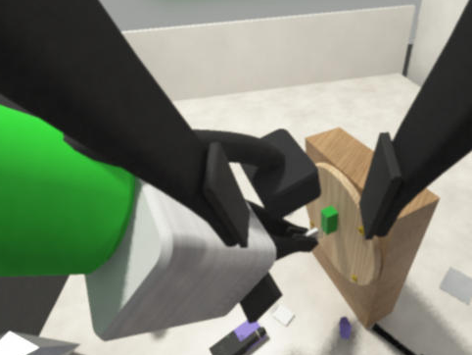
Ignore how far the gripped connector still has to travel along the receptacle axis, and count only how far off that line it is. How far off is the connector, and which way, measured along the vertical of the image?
7.0 mm toward the bottom
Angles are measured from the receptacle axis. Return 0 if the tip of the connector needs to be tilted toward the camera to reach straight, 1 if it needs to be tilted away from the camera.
0
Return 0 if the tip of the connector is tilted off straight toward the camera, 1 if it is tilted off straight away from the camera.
1
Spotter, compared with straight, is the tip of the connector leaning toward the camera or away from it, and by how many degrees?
Away from the camera, 7°
